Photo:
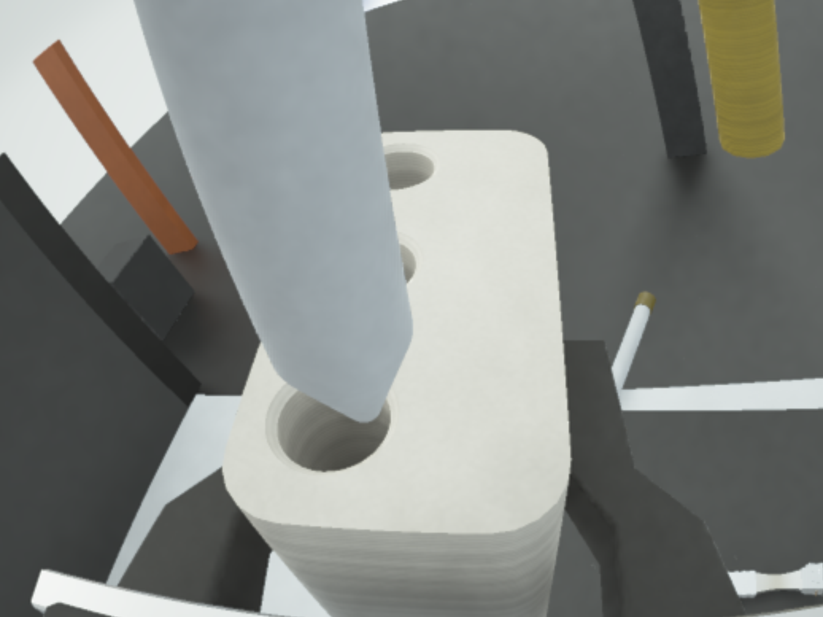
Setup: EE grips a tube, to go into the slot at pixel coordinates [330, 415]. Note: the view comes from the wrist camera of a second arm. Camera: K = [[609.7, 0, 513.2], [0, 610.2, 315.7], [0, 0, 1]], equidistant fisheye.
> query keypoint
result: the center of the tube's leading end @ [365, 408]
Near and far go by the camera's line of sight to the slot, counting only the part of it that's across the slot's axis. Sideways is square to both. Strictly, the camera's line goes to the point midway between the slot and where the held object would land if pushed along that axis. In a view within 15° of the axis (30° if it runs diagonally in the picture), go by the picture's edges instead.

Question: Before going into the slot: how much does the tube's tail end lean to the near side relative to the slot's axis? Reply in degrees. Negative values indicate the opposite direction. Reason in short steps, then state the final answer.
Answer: If it were straight, the tube would be seen about 38° from end-on
It's seen about 36° from end-on
Its tail end leans 38 - 36 = 2° to the near side, so its tip points to the far side
=> 2
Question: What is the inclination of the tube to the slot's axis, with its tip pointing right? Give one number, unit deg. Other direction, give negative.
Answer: 1
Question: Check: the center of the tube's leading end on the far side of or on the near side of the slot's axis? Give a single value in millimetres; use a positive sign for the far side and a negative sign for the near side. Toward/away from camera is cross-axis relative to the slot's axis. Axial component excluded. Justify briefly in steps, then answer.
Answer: Tip at [365, 408], slot at [330, 415]
Gap along the axis ≈ 9.3 mm
Pushed straight in, it lands at [383, 465]
Its miss has a component of 64.9 px to the near side
Scale that way ≈ 8.07 px/mm
Offset = 64.9 / 8.07 = 8.0 mm
=> -8.0
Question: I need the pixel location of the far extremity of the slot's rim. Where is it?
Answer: [316, 372]
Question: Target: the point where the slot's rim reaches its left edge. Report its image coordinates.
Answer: [275, 434]
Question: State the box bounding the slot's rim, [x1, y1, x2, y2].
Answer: [274, 369, 389, 466]
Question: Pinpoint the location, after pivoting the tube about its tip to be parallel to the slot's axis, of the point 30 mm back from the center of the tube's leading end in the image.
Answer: [277, 69]
